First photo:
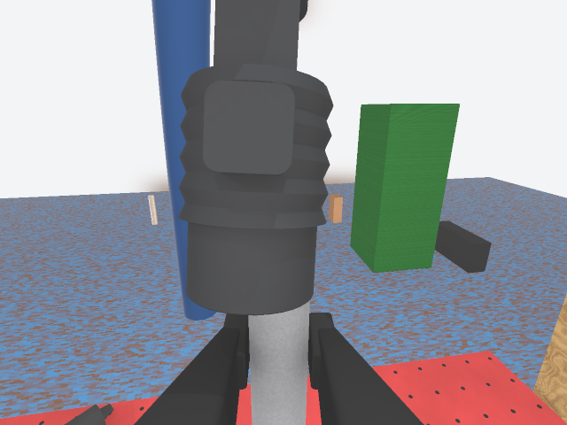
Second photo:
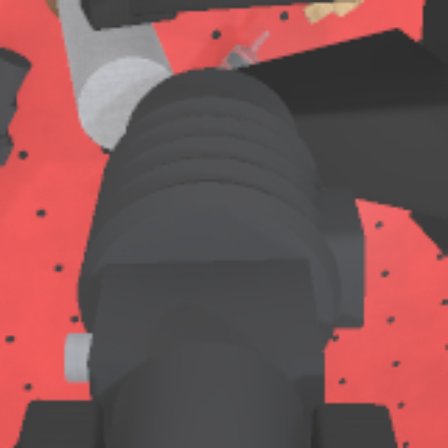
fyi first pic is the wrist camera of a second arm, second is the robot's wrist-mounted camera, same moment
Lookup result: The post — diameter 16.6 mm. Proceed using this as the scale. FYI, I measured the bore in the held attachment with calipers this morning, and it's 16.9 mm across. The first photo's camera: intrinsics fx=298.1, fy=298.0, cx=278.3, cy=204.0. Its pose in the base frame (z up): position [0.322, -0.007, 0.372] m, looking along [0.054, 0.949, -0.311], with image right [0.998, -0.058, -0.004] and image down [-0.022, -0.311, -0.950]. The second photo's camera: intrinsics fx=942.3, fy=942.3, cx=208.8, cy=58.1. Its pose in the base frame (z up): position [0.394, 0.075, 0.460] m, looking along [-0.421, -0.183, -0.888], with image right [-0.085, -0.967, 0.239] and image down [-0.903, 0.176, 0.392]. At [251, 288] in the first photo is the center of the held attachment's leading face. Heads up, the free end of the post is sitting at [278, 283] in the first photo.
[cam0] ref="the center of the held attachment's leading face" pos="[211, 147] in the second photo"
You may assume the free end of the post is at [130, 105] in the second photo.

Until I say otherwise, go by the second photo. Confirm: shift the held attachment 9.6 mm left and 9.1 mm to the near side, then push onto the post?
Not yet. Swing the held attachment's back end 11° right and 6° to the far side, pivoting on its leading end. Then make that move, and push it straight on.
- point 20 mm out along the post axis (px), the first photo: [278, 211]
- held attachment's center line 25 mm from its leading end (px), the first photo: [255, 175]
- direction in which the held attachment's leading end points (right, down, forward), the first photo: [-0.05, 1.00, 0.07]
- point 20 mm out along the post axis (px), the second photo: [149, 168]
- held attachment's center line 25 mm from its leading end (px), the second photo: [210, 232]
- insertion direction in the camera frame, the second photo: [-0.21, -0.39, 0.90]
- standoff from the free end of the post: 5.8 mm
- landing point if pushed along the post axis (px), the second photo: [203, 130]
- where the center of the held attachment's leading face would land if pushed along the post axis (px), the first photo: [251, 311]
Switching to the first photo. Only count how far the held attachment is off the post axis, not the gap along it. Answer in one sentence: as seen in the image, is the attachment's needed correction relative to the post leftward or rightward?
Its needed correction is rightward.
